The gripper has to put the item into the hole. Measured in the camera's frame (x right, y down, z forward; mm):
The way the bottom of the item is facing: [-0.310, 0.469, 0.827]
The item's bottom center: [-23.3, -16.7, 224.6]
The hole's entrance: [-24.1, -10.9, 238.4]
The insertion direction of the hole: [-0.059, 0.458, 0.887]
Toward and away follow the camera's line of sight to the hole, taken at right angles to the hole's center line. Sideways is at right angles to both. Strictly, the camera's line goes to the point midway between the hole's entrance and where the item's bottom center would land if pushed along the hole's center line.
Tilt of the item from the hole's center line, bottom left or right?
left

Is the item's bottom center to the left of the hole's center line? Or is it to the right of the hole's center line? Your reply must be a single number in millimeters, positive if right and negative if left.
0

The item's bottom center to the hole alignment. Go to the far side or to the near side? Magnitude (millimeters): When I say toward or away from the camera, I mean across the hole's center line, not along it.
1 mm to the far side

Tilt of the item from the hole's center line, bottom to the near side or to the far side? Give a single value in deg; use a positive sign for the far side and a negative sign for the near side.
-1
